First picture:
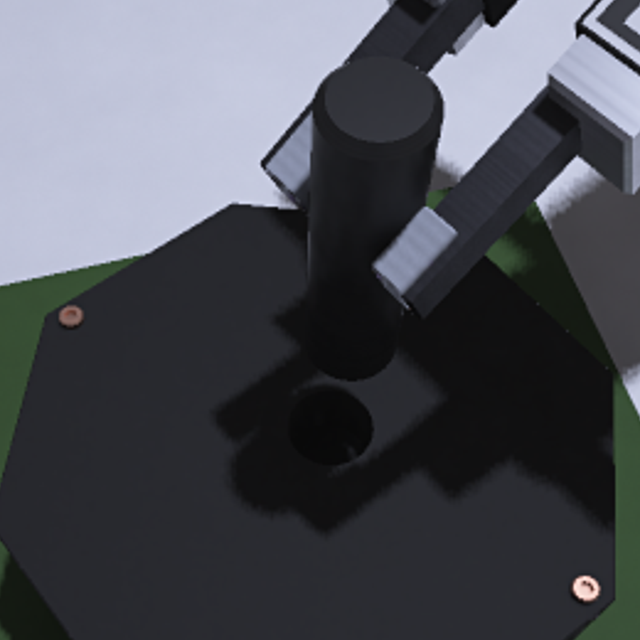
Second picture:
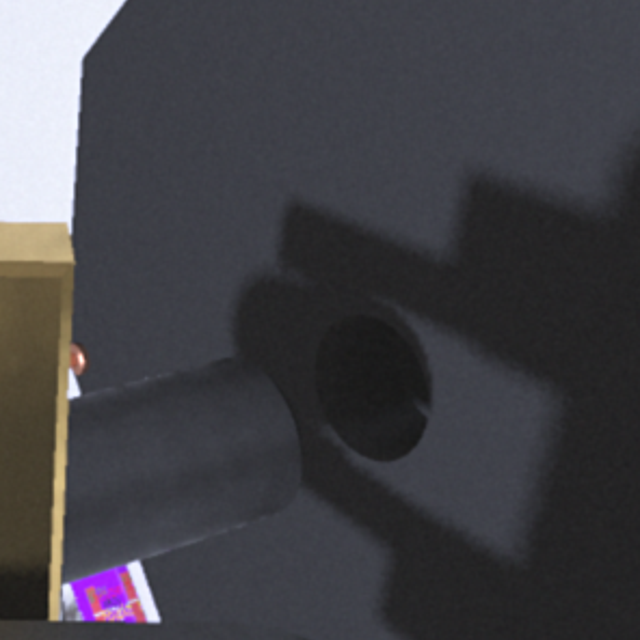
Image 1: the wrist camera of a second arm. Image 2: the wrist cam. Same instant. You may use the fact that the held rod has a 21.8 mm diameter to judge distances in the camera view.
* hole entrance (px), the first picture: [330, 427]
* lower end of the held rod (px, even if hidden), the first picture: [350, 345]
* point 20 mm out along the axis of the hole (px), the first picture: [335, 385]
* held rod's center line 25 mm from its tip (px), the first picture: [357, 281]
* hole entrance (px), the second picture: [368, 388]
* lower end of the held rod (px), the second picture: [260, 432]
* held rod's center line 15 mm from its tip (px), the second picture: [165, 460]
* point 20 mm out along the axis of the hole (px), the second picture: [265, 417]
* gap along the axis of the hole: 27.1 mm
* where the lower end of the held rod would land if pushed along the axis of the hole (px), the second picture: [406, 390]
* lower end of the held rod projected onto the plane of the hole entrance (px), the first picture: [342, 405]

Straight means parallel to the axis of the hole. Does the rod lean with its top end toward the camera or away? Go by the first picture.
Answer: toward

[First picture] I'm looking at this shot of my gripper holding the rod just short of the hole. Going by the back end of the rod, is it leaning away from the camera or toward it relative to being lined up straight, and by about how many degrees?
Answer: Toward the camera, 3°

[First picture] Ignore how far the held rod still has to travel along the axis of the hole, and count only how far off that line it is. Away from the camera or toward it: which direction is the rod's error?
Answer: Away from the camera.

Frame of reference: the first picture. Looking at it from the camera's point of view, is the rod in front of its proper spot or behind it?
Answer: behind

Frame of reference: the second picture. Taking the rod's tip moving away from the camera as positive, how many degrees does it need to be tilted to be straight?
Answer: 3°

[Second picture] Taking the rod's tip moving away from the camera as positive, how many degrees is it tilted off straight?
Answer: -3°
